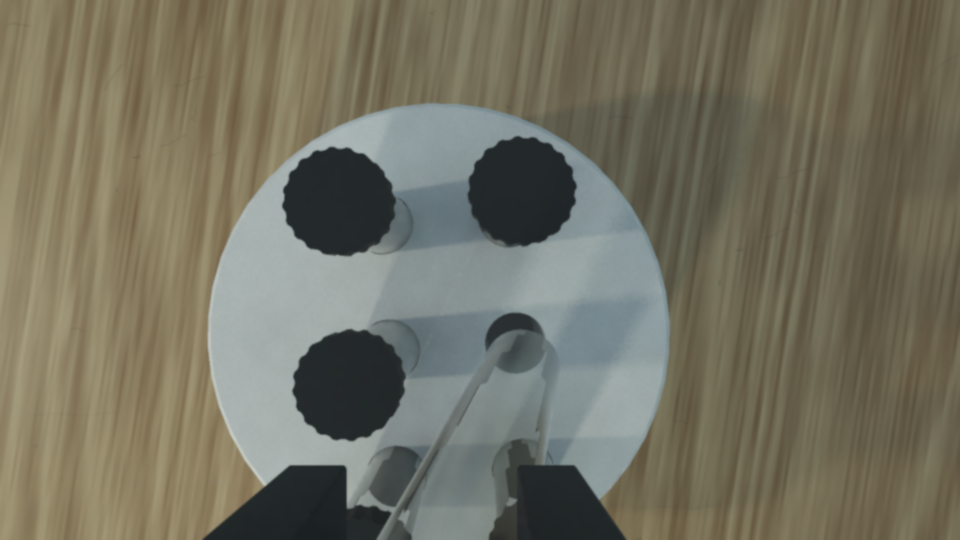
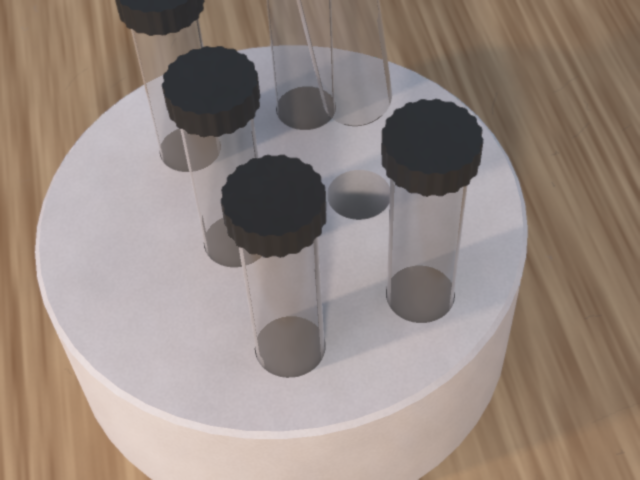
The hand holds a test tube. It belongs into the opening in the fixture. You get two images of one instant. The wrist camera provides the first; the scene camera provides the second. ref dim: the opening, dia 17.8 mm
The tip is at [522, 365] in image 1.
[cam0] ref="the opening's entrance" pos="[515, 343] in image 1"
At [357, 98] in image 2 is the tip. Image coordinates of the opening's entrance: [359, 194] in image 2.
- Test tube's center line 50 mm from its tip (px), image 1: [488, 459]
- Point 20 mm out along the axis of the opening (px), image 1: [520, 351]
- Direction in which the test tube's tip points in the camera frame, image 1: [0.17, -0.15, 0.97]
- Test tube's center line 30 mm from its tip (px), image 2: [343, 25]
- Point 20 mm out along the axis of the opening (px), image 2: [358, 146]
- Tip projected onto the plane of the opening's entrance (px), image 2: [358, 197]
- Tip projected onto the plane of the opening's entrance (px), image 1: [513, 346]

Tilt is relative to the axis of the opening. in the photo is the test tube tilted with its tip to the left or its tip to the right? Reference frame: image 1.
right

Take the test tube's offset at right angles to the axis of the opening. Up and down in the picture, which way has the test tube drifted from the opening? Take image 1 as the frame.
Down

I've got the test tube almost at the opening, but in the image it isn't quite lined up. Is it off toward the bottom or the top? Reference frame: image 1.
bottom

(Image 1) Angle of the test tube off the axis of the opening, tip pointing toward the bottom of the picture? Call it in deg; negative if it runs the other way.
-9

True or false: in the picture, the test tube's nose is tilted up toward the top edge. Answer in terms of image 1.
True
